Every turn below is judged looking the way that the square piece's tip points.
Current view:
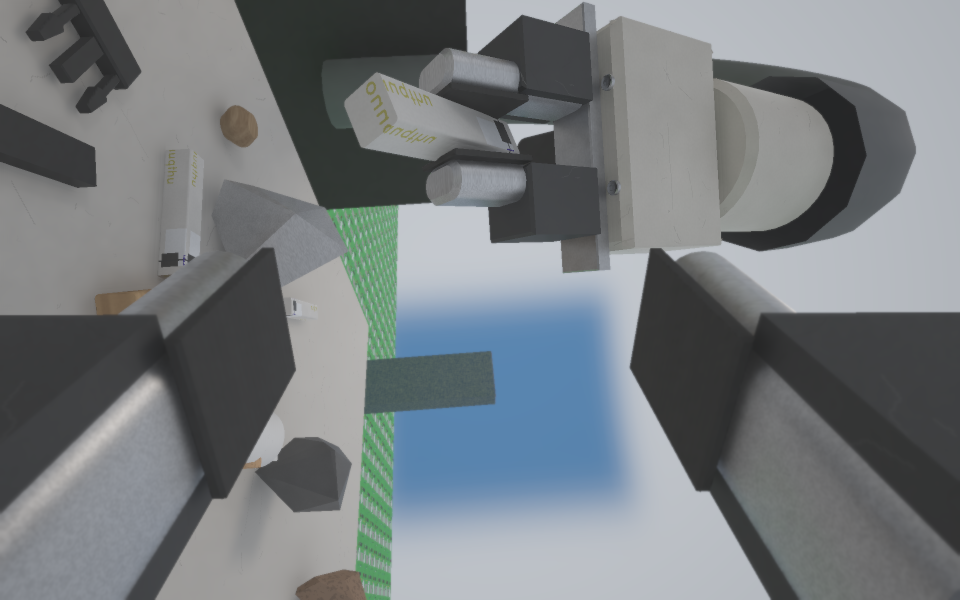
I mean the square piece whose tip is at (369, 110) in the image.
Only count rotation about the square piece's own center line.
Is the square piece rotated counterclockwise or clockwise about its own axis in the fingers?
clockwise

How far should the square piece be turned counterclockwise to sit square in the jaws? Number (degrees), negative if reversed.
19
